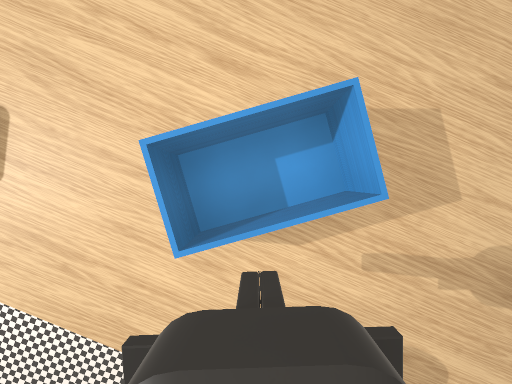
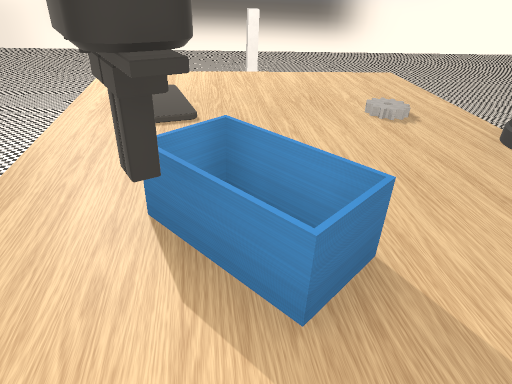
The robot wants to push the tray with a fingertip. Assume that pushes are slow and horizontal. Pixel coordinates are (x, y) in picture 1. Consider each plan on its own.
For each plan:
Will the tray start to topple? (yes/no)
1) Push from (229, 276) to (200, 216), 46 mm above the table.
no
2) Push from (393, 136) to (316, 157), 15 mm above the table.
no
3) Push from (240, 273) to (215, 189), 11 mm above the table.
no
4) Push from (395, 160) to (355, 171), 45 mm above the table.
no
